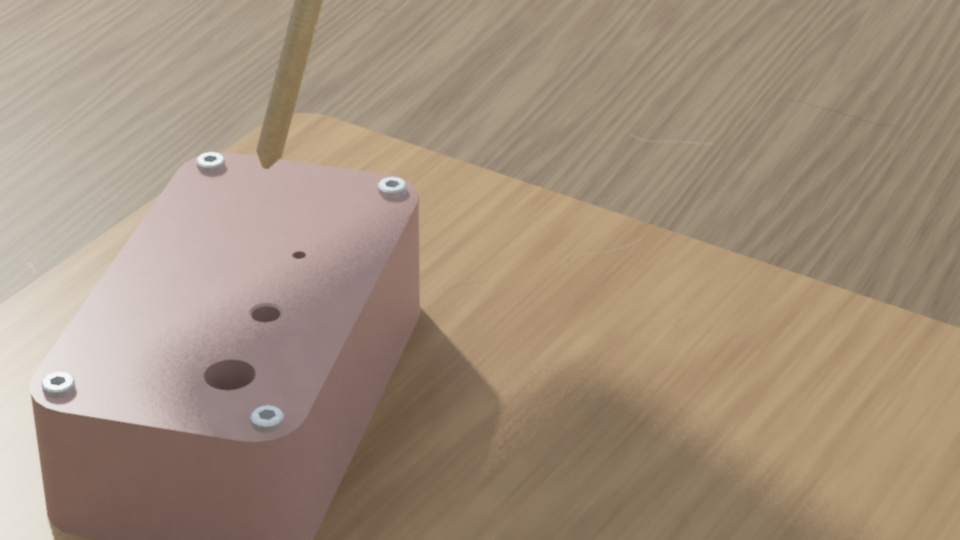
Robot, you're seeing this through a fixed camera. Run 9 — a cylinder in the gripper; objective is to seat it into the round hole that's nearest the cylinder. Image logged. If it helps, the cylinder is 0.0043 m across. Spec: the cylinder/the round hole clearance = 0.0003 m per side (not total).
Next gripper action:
Tilt the cylinder's rear end 16 degrees left and 6 degrees towards the camera, pivoting on its tip. Shift the cylinder 1.3 mm left and 1.7 mm away from the camera. Then guide it straight in.
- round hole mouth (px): [265, 312]
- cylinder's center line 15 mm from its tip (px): [287, 83]
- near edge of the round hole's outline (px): [266, 320]
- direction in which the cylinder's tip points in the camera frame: [-0.27, 0.87, 0.42]
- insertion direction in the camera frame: [-0.01, 0.83, 0.56]
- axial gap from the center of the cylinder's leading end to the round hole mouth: 29.6 mm
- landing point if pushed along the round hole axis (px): [274, 317]
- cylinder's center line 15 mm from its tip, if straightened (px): [260, 85]
